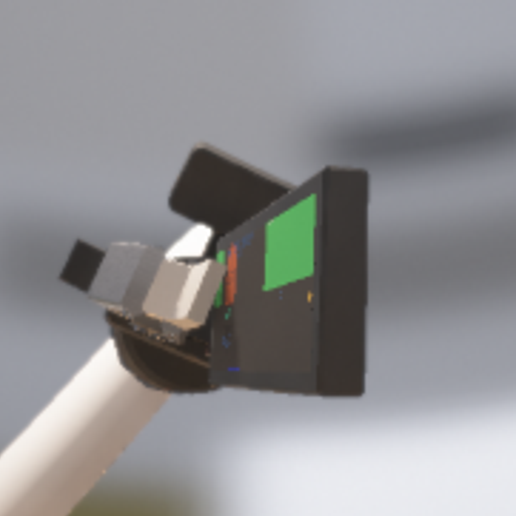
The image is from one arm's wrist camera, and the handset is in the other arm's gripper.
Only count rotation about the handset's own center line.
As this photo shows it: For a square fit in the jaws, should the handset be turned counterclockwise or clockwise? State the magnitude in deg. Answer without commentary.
clockwise, 19°
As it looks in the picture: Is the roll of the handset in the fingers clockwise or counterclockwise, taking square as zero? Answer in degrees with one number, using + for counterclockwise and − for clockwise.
19
